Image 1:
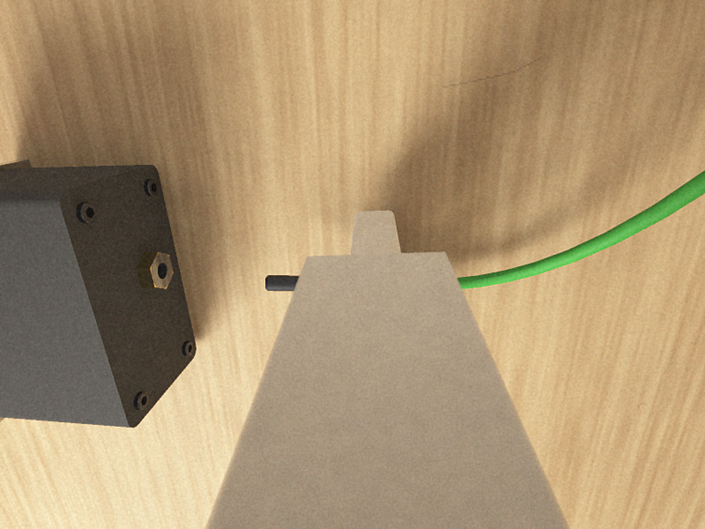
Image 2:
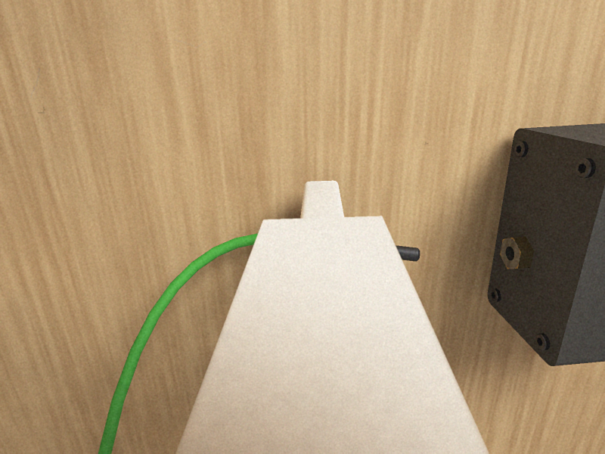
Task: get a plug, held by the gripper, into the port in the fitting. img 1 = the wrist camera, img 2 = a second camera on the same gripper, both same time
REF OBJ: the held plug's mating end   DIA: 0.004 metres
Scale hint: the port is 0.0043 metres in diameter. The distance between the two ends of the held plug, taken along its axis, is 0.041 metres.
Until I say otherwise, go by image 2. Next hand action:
Swing the plug's tail end 11 deg toward the bottom of the picture and 9 deg nearer to the camera, pivoting on its leading end. Shift the plug 1.6 mm toward the bottom of the picture and 2.1 mm further from the camera. Then slide it straight in.
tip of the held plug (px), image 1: [265, 283]
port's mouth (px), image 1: [162, 270]
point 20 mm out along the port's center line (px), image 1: [235, 271]
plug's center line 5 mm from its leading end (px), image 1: [286, 283]
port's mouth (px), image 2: [510, 253]
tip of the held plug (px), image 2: [419, 254]
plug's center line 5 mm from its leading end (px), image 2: [401, 252]
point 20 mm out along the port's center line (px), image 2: [443, 258]
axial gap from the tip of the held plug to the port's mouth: 28.0 mm
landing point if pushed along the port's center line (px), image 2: [513, 247]
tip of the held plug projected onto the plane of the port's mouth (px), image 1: [161, 280]
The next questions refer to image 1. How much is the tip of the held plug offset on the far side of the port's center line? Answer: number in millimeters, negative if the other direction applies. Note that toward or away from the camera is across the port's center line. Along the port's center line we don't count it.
0.0
